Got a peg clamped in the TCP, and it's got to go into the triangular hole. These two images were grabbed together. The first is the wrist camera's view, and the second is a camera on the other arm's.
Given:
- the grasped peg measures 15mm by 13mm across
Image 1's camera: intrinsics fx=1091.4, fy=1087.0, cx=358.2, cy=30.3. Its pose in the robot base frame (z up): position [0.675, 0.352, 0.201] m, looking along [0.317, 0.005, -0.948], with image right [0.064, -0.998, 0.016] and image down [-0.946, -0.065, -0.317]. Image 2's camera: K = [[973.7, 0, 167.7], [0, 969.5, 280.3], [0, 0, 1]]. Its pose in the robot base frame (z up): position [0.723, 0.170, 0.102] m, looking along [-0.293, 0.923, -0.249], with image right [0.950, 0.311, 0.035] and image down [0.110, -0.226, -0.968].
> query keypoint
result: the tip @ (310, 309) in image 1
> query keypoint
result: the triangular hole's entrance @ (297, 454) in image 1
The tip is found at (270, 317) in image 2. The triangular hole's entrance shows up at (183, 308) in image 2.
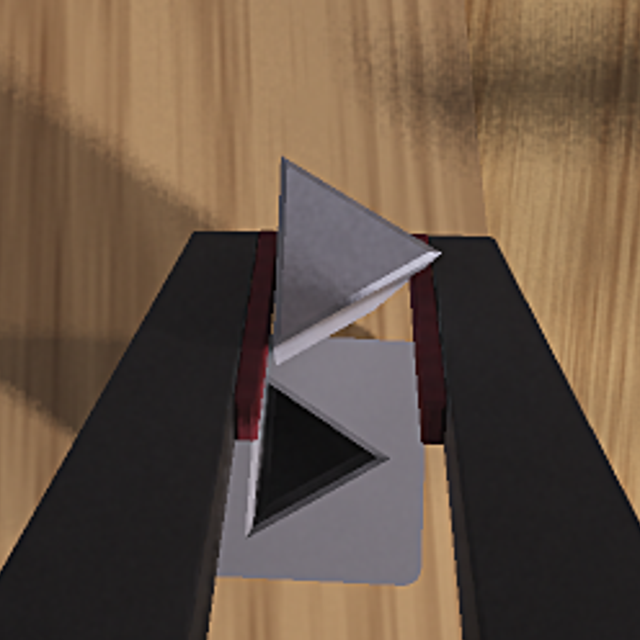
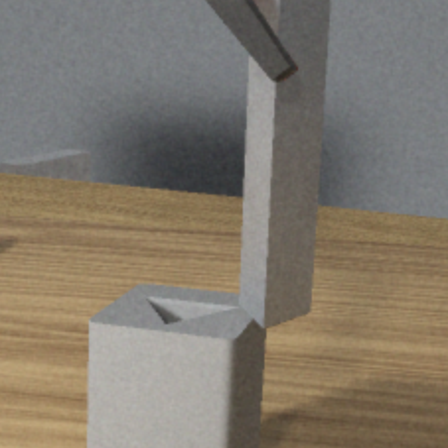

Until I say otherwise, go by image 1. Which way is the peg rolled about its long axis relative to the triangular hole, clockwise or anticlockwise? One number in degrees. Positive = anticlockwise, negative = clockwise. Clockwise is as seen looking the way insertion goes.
2

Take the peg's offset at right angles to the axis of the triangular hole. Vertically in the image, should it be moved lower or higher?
Lower

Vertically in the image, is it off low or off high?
High

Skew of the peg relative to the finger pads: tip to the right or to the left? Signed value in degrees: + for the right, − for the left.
-3

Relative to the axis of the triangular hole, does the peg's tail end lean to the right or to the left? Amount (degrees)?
right, 3 degrees

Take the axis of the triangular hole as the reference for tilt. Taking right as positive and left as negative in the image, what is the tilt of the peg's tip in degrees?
-3°
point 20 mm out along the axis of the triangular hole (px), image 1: (291, 463)
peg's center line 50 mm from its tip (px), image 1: (323, 273)
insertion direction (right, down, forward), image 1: [-0.02, 0.32, 0.95]
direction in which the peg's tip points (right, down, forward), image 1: [-0.07, 0.31, 0.95]
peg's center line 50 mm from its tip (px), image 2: (283, 67)
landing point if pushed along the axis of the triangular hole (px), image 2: (270, 319)
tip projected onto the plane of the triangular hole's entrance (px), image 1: (310, 309)
